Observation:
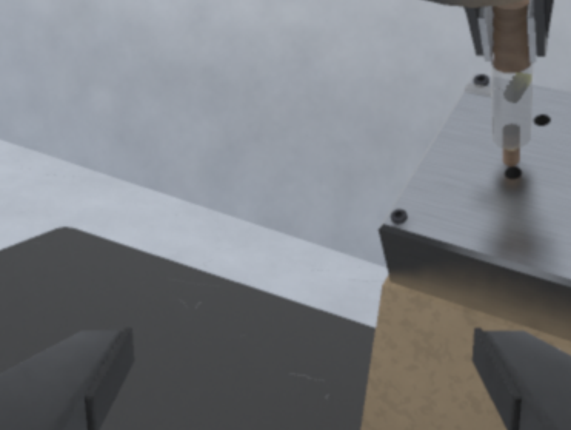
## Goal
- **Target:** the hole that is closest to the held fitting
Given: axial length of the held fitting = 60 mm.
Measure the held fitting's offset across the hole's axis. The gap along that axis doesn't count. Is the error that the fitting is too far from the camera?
Yes

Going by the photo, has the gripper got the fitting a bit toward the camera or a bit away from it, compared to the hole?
A bit away from the camera, 5 mm.

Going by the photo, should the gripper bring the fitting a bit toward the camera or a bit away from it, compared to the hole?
A bit toward the camera, 5 mm.

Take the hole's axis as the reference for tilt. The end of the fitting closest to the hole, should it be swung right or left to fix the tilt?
It should be swung right.

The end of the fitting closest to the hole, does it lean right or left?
It leans left.

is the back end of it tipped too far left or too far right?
right

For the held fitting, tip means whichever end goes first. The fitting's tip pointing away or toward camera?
toward

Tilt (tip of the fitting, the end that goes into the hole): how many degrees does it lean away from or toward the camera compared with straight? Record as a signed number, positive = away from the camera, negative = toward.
-6°
